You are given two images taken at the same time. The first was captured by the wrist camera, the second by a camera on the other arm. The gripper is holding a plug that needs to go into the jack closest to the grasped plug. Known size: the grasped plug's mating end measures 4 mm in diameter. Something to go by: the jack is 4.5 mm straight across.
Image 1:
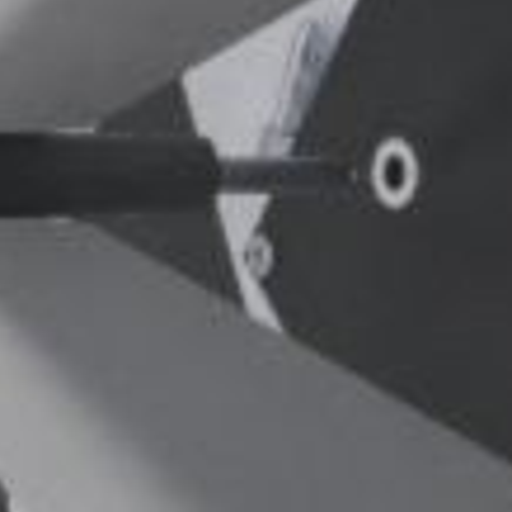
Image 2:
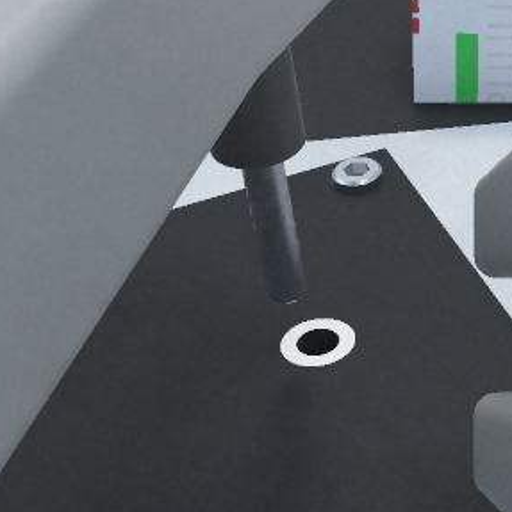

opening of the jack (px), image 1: (394, 172)
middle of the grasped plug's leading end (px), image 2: (287, 295)
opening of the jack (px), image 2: (318, 342)
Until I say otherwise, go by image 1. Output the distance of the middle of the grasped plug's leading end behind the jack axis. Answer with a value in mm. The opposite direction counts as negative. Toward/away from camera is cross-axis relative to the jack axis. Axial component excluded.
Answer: -3.0
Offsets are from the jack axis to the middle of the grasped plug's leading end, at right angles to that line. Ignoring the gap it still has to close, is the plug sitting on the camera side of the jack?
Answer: Yes
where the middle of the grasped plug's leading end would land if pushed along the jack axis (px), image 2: (300, 358)
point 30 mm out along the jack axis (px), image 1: (158, 172)
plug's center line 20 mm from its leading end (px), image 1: (184, 175)
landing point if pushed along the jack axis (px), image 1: (410, 175)
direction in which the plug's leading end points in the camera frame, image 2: [0.06, 0.77, 0.63]
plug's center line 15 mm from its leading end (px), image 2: (263, 169)
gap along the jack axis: 8.3 mm
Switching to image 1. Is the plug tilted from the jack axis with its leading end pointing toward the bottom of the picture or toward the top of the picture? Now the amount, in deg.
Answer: 0°
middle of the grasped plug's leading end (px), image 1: (346, 175)
